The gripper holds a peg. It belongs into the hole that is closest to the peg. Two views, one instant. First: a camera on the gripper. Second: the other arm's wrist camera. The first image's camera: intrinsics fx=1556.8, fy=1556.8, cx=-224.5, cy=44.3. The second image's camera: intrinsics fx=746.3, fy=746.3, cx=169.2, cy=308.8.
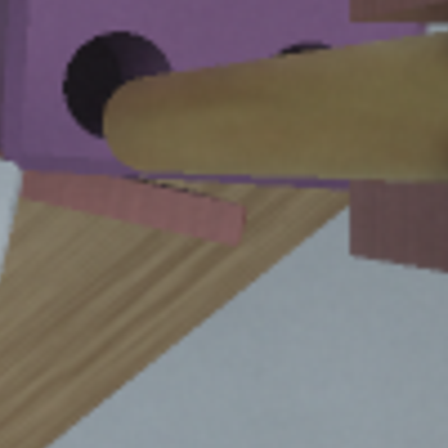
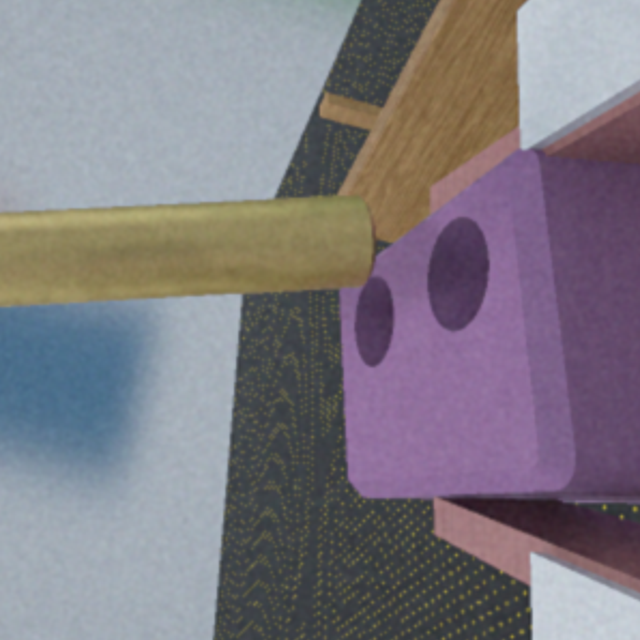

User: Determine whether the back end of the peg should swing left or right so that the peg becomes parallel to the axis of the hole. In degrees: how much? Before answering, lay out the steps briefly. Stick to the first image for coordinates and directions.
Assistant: Tip at [147, 124]
50 mm back along its center line: [360, 111]
If it were straight, that would be at [276, 162]
The difference has a component of 86.8 px right
At about 13.24 px/mm, that's 86.8 / 13.24 = 6.6 mm
Its back end leans asin(6.6 / 50) = 8° that way, so its tip points left
=> 8 degrees left
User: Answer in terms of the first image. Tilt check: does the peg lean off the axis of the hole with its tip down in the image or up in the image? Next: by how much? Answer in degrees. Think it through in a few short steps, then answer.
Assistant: Tip at [147, 124]
50 mm back along its center line: [360, 111]
If it were straight, that would be at [276, 162]
The difference has a component of 50.1 px up in the image
At about 13.06 px/mm, that's 50.1 / 13.06 = 3.8 mm
Its back end leans asin(3.8 / 50) = 4° that way, so its tip points down in the image
=> 4 degrees down
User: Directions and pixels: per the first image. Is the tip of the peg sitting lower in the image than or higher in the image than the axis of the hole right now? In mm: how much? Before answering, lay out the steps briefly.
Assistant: Tip at [147, 124], hole at [119, 86]
Gap along the axis ≈ 10.0 mm
Pushed straight in, it lands at [130, 119]
Its miss has a component of 32.9 px down in the image
Scale that way ≈ 8.7 px/mm
Offset = 32.9 / 8.7 = 3.8 mm
=> 3.8 mm lower
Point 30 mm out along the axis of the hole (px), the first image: [174, 97]
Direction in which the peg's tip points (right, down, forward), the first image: [-0.09, 0.07, 0.99]
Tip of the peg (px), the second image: [363, 240]
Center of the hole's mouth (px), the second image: [456, 274]
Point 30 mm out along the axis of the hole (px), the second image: [190, 255]
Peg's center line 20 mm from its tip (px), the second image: [185, 250]
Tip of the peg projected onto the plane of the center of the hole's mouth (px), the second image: [446, 247]
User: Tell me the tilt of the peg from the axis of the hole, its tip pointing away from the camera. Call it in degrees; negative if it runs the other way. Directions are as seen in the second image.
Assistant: -5
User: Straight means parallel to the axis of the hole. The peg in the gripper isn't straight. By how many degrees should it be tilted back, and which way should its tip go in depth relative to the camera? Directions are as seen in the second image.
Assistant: 5°, tip away from the camera
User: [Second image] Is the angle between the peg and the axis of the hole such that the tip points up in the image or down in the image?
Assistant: Up
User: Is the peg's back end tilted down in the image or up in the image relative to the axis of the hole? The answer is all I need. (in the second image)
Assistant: Down
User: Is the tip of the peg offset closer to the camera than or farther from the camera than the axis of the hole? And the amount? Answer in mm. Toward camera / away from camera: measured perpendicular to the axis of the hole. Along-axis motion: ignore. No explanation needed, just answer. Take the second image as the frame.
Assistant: 2.7 mm farther
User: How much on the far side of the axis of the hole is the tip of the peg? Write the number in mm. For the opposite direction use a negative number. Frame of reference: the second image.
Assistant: 2.7
